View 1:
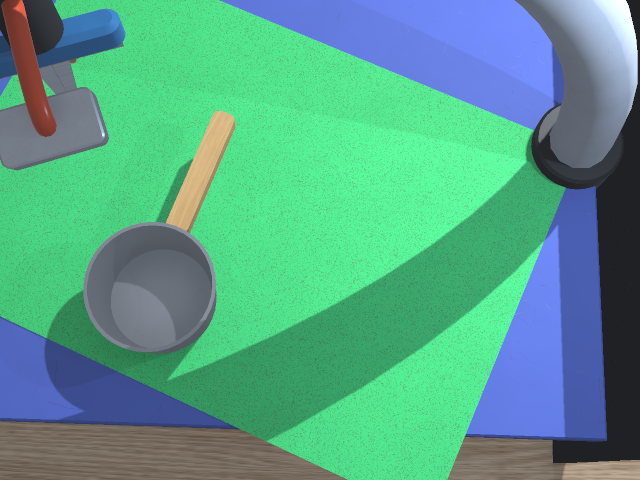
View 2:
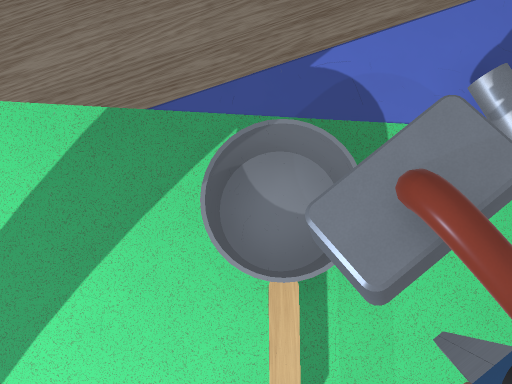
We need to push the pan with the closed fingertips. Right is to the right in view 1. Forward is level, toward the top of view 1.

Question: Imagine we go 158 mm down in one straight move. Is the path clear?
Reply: Yes
